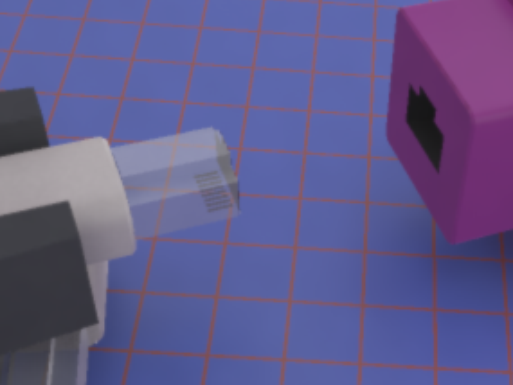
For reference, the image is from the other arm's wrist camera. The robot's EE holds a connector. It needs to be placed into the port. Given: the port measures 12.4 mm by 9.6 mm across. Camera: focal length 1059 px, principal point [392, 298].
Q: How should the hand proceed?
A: Move the connector 2.4 mm toward the camera. Then push it straight in.
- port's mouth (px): [424, 128]
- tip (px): [227, 170]
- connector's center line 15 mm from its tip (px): [120, 194]
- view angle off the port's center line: 69°
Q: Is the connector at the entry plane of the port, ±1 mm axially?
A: no
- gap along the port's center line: 29.3 mm
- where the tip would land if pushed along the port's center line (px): [418, 128]
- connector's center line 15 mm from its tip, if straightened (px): [120, 194]
